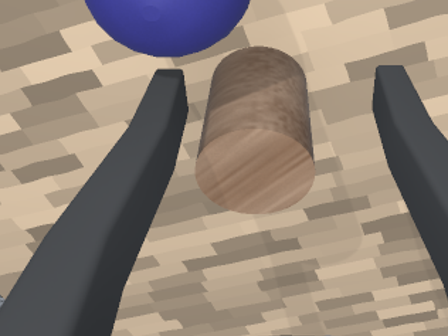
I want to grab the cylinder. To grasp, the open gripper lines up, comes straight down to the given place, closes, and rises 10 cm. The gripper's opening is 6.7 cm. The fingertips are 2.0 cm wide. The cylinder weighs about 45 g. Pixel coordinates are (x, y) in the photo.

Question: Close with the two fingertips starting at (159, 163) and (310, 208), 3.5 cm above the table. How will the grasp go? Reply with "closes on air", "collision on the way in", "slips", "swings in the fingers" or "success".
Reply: slips
